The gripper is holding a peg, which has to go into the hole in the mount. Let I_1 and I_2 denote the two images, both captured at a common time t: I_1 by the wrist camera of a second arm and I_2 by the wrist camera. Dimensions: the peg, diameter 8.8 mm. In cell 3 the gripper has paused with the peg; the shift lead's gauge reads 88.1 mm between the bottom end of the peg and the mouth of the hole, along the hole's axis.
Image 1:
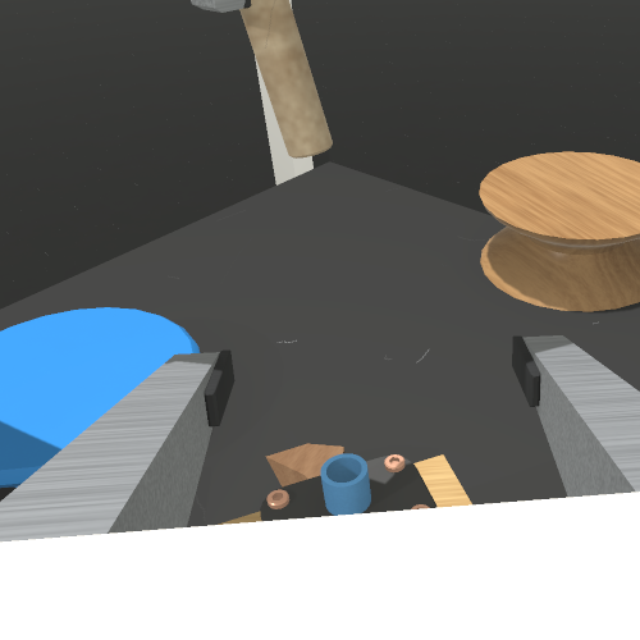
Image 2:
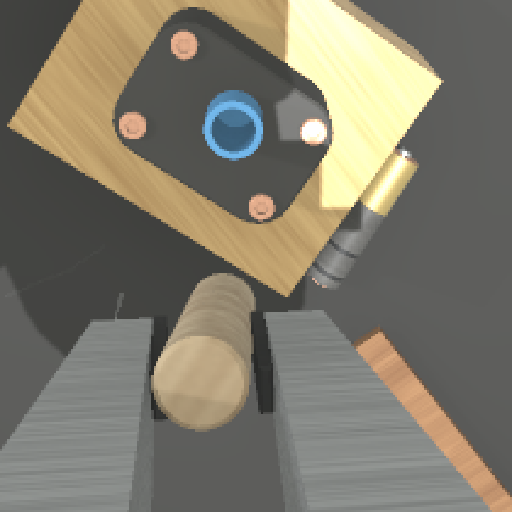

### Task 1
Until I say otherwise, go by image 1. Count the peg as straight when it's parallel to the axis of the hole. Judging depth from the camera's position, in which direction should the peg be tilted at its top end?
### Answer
Toward the camera's position
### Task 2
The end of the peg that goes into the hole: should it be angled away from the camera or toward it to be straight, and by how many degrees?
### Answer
Away from the camera, 10°
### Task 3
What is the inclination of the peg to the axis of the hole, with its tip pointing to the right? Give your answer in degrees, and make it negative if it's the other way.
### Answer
10
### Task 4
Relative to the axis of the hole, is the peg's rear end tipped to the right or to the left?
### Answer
left
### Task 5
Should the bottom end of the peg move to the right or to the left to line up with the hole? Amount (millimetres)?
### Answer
2.6 mm left
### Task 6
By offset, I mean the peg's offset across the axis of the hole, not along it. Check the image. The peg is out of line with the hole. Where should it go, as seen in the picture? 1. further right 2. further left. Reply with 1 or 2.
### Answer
2
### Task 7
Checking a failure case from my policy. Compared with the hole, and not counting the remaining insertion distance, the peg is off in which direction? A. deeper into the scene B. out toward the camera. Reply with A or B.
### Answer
B
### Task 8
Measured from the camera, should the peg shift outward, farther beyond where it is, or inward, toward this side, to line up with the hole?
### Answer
Outward
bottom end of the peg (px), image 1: (311, 151)
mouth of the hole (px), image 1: (344, 469)
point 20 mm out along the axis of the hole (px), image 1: (335, 411)
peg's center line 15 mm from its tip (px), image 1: (286, 72)
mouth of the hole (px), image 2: (233, 130)
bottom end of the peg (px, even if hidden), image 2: (222, 304)
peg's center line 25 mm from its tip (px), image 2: (214, 334)
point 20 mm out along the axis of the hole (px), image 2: (231, 154)
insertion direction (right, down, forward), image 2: [-0.09, -0.38, 0.92]
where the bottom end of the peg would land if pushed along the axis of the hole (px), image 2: (234, 147)
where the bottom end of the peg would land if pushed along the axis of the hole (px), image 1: (355, 474)
